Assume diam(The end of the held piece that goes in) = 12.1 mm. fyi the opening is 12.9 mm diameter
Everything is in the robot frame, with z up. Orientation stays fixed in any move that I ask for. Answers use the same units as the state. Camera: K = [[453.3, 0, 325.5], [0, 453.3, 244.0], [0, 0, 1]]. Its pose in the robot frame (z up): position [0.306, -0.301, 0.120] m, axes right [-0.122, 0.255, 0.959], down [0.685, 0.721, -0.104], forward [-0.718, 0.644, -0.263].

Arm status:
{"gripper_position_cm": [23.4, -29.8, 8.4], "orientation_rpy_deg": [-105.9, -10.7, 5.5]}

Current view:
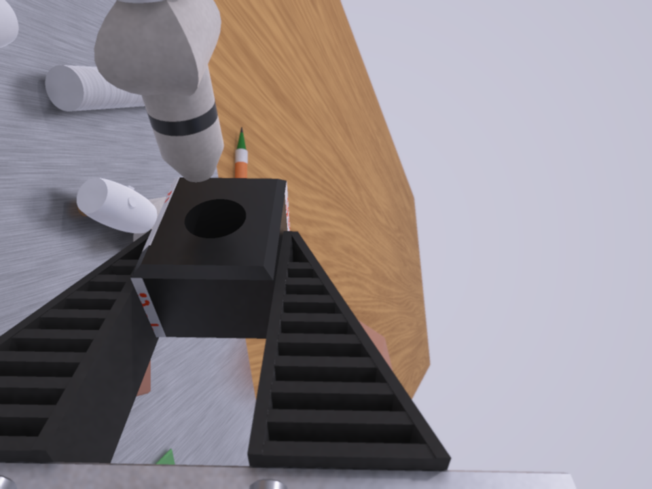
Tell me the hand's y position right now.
-29.8
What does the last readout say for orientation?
[-105.9, -10.7, 5.5]
